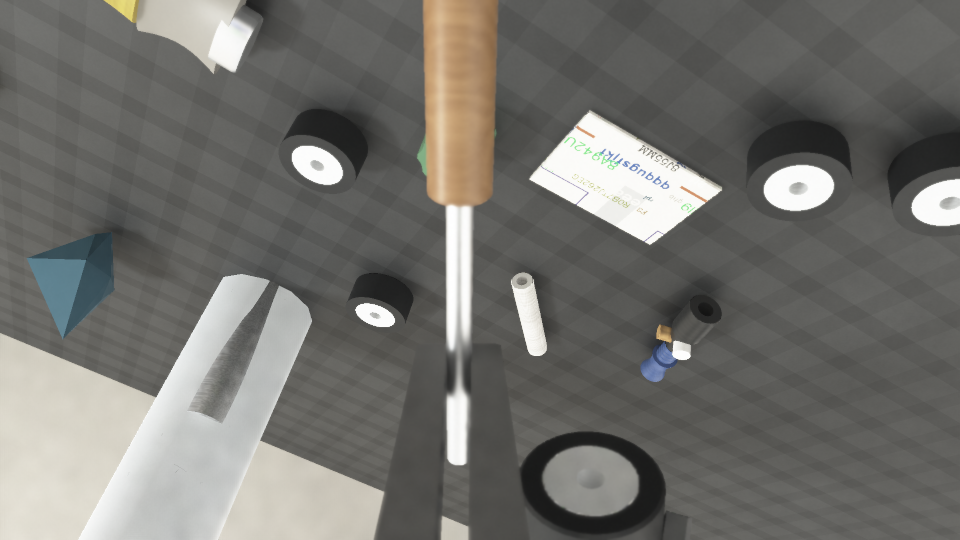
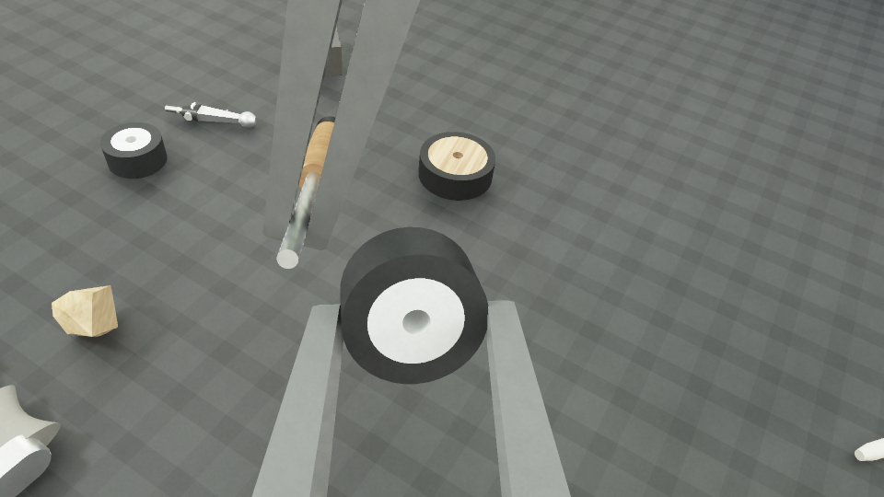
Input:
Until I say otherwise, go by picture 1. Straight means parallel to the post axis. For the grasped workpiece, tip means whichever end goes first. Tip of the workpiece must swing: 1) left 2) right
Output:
2
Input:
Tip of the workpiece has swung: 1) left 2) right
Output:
1
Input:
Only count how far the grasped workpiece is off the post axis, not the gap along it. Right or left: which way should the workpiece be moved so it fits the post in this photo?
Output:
left
